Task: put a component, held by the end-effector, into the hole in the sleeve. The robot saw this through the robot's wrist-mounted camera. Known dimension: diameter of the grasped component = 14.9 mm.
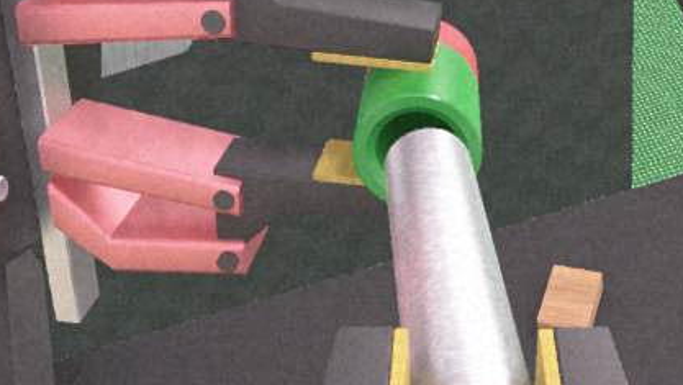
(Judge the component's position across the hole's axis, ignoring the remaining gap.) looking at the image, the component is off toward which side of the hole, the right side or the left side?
the right side
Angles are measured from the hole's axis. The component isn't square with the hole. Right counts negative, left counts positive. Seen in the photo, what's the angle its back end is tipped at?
-6°
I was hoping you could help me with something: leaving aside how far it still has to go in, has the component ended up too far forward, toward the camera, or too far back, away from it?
forward
